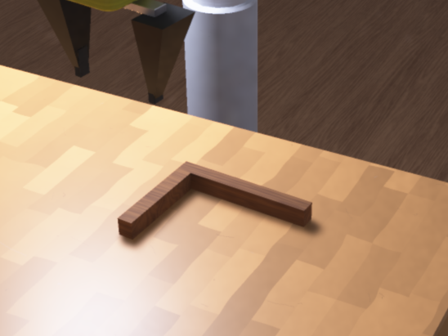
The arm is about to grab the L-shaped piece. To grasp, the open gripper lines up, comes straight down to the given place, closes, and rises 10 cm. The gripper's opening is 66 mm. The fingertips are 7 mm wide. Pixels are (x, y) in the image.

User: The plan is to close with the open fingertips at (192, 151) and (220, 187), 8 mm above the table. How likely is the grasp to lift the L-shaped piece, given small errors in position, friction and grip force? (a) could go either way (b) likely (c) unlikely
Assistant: c
